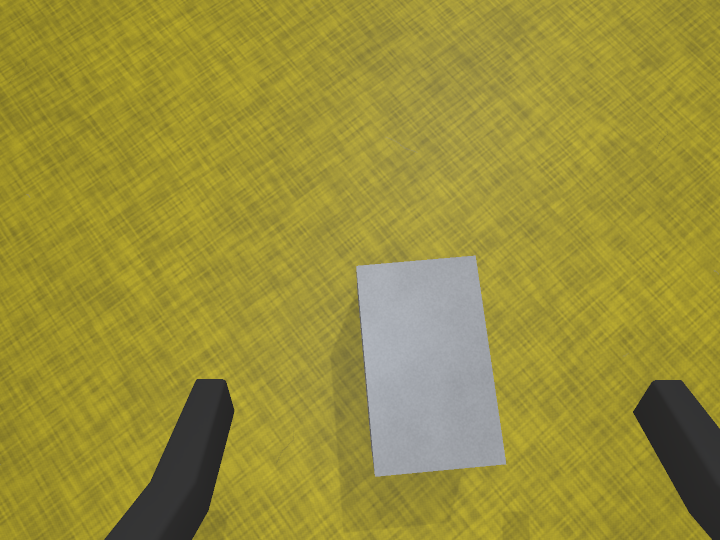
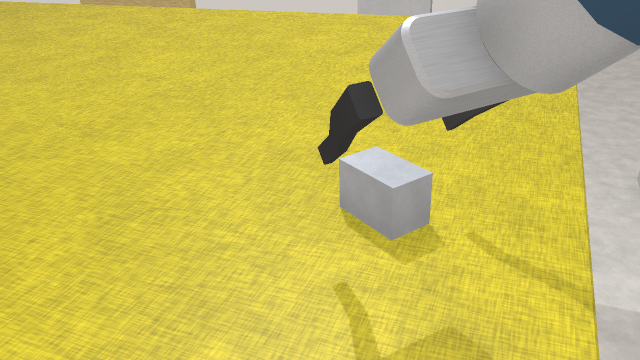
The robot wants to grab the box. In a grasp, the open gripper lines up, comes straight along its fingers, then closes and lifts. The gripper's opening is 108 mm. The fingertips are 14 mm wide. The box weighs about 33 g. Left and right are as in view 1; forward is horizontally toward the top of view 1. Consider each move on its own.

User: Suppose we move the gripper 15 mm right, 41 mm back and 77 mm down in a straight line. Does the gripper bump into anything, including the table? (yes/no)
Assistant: yes

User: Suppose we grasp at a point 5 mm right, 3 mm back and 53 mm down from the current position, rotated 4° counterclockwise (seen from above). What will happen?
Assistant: It's held firmly, and lifts cleanly.

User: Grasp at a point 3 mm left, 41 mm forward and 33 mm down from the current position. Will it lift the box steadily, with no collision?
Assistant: Yes.

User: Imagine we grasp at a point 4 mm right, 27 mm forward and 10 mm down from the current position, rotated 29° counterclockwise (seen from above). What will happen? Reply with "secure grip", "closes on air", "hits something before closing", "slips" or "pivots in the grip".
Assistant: closes on air

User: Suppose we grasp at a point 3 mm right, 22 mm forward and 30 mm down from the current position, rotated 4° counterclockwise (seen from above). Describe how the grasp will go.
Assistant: It's held firmly, and lifts cleanly.

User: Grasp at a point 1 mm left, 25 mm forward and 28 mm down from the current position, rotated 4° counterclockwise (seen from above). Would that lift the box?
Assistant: Yes

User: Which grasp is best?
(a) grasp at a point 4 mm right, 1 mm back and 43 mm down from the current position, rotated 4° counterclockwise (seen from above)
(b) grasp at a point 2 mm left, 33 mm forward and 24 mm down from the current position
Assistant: (a)

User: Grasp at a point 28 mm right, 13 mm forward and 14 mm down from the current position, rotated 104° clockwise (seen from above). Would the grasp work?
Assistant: No.

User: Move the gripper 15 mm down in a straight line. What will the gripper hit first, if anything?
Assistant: Nothing

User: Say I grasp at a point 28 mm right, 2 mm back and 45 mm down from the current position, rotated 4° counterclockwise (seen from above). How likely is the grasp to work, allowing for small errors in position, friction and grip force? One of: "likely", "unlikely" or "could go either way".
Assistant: likely

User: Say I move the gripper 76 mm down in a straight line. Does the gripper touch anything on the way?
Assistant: Yes.
